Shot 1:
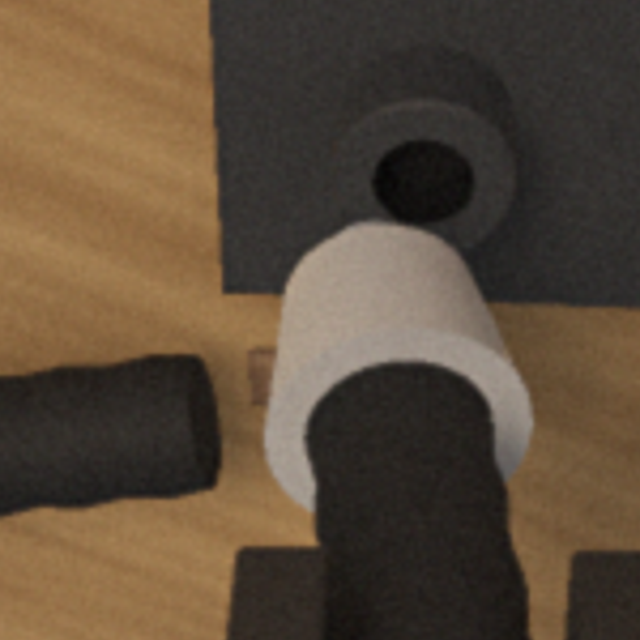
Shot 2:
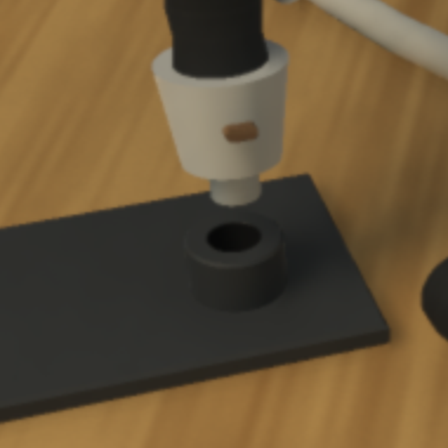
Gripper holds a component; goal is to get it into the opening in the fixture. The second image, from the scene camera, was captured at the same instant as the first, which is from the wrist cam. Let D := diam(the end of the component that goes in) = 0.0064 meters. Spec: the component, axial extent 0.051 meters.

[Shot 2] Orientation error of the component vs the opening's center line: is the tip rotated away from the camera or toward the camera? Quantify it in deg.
toward, 7 degrees
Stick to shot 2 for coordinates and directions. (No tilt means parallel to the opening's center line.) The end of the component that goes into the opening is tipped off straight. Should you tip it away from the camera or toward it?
away
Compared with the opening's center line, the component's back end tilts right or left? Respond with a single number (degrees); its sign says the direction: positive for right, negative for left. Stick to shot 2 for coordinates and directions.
-1
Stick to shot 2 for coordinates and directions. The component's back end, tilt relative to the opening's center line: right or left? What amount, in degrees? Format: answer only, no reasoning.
left, 1 degree
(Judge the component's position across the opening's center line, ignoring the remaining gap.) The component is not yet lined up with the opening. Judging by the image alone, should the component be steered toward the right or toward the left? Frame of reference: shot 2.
Toward the left
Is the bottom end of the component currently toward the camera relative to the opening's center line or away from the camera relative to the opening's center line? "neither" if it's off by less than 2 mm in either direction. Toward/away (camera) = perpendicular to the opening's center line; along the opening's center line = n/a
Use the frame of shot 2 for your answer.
toward
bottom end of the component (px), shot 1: [371, 257]
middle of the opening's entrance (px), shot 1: [423, 184]
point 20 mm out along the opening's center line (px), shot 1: [418, 362]
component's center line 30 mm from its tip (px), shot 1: [419, 567]
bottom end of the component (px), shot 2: [236, 195]
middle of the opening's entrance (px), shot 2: [233, 236]
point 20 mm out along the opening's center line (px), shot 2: [221, 104]
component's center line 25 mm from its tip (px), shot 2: [214, 7]
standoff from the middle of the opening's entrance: 9 mm
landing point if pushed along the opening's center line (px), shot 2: [241, 250]
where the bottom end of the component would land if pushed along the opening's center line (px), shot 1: [375, 184]
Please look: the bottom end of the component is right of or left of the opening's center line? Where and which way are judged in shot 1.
left
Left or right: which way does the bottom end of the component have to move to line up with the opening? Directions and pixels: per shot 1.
right
